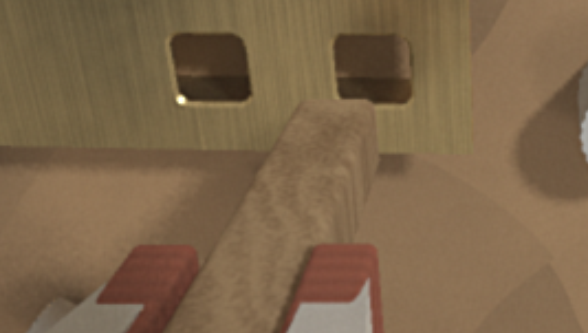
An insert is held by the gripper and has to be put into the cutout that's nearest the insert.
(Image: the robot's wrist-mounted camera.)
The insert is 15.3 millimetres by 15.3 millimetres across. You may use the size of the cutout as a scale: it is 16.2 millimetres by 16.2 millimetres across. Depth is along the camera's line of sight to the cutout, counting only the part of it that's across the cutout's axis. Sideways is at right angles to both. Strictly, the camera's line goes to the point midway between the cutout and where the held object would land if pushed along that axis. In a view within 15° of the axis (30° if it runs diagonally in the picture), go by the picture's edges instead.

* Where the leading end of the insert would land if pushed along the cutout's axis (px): (359, 94)
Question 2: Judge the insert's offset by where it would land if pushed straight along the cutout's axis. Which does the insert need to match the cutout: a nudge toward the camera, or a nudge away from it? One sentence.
It needs a nudge toward the camera.
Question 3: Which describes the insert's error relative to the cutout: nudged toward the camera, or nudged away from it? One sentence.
It's nudged away from the camera.
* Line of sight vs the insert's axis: 30°
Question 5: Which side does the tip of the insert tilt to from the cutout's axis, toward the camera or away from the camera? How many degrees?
Away, 3°
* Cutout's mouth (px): (371, 72)
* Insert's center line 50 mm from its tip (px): (258, 313)
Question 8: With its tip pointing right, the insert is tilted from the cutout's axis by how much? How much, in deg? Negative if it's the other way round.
-1
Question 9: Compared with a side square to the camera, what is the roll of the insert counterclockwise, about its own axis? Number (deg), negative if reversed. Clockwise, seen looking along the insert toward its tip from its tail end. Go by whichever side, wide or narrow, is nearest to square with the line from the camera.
26
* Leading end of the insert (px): (338, 135)
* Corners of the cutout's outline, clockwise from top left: (330, 36), (407, 37), (412, 106), (337, 105)
